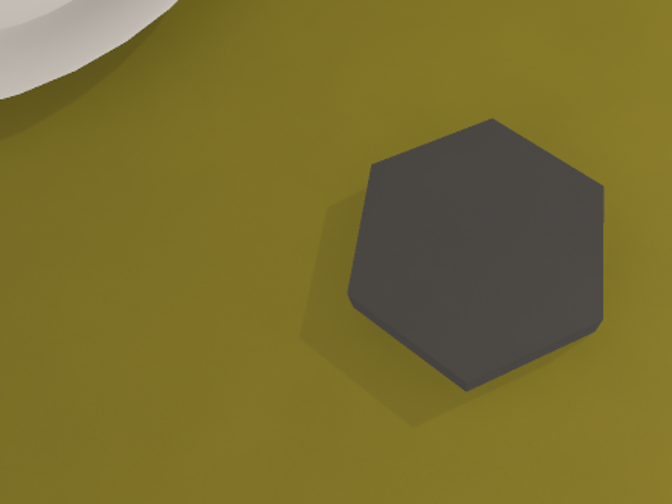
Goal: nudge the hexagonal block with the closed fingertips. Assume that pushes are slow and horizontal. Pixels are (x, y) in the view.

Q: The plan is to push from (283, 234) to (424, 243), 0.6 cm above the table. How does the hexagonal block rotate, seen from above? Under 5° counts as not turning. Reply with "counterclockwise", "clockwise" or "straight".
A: straight
